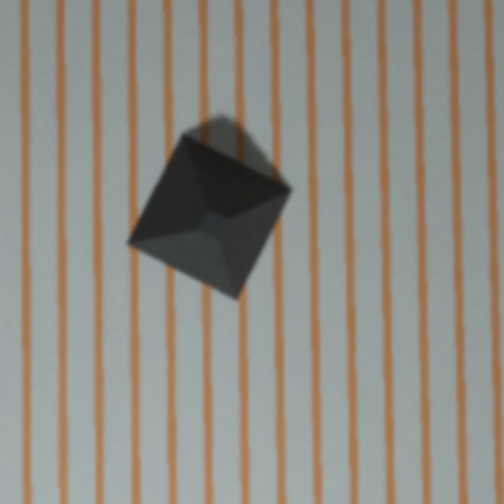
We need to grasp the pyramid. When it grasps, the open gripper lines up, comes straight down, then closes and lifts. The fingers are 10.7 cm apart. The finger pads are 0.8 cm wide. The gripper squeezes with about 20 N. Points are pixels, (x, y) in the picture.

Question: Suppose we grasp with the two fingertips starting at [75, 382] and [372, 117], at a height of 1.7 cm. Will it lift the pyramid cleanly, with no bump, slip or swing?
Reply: No.
